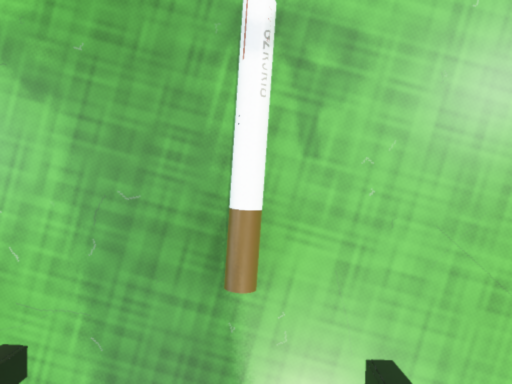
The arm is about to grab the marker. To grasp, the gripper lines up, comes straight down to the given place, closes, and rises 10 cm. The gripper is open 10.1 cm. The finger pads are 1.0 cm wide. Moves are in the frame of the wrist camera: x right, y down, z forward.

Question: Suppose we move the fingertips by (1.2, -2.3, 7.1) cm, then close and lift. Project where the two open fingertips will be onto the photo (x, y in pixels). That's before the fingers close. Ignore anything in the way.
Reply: (137, 249) and (348, 256)

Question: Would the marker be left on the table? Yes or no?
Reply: Yes

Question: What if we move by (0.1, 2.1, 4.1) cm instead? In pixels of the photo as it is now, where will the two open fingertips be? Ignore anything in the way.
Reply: (89, 368) and (340, 379)

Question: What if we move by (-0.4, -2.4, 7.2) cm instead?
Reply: (106, 247) and (314, 254)

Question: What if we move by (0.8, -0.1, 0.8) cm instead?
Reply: (66, 347) and (382, 360)
